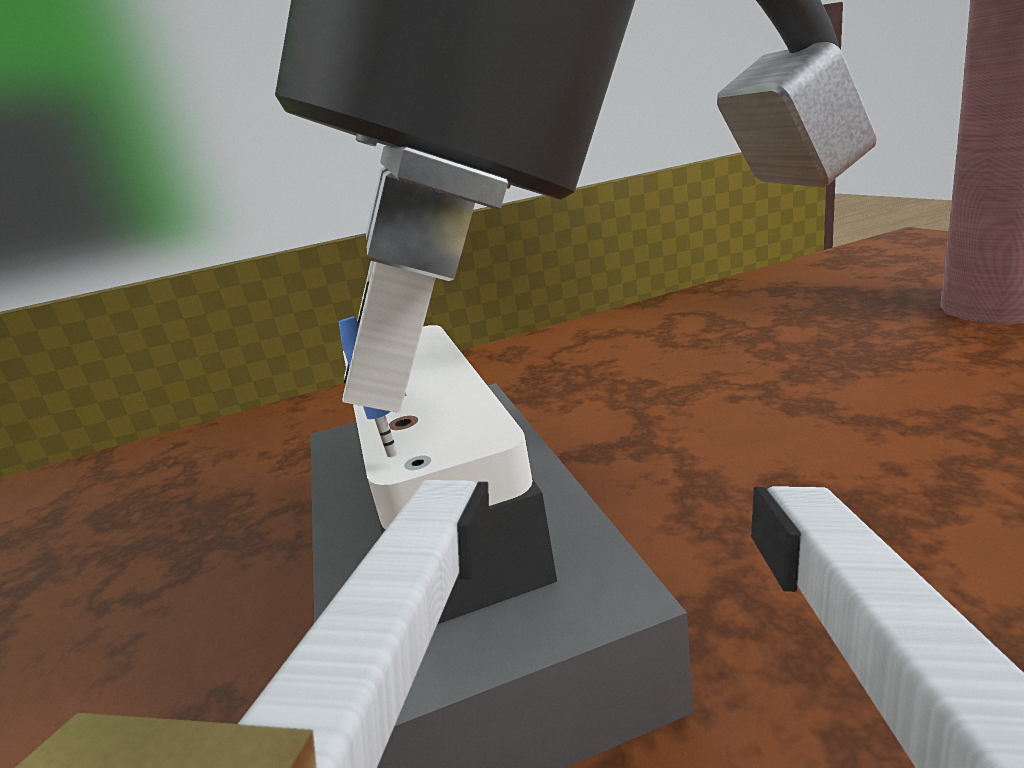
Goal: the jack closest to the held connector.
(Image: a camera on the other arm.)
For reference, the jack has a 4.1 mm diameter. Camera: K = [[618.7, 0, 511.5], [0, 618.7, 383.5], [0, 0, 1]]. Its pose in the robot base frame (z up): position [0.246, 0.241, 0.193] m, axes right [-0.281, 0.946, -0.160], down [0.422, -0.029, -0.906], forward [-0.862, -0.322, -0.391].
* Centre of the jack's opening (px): (417, 462)
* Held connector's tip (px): (393, 456)
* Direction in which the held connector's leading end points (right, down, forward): [0.25, 0.93, 0.28]
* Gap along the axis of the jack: 4.2 mm
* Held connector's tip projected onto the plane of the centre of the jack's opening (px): (396, 467)
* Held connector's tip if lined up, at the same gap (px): (414, 451)
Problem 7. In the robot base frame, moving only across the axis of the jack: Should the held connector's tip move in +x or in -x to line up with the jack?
-x
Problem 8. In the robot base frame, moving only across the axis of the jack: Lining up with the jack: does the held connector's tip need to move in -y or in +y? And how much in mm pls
6.0 mm +y
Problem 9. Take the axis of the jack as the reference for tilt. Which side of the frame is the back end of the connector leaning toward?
Left
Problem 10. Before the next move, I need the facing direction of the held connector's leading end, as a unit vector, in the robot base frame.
[0.08, 0.12, -0.99]
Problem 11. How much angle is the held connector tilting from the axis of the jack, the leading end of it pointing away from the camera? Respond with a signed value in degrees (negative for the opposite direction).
-8
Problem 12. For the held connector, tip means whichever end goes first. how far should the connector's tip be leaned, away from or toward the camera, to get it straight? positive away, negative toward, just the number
+8°
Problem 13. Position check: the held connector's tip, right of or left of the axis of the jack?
Left
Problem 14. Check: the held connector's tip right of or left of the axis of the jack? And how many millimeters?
6.7 mm left
